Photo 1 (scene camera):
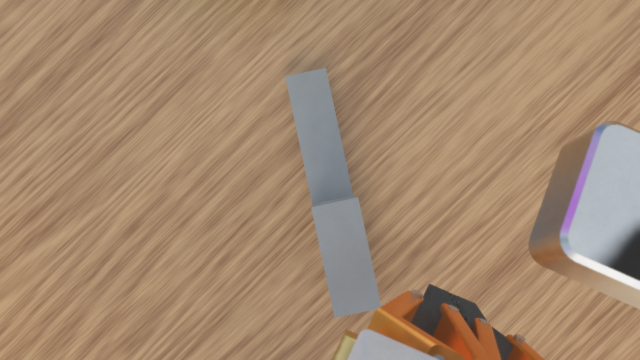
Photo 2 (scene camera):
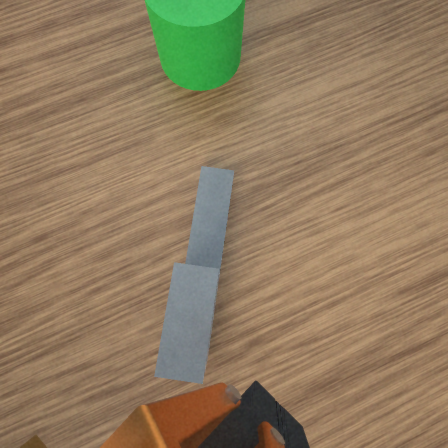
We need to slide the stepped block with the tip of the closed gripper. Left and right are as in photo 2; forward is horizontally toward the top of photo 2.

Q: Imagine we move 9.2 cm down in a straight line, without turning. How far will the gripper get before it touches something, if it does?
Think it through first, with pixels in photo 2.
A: Path of the gripper's tip: [258, 425] to [242, 367]
Height above the table: 11.0 cm to 1.8 cm
After 7.6 cm, a finger hits the stepped block at [202, 383].
Answer: About 7.6 cm
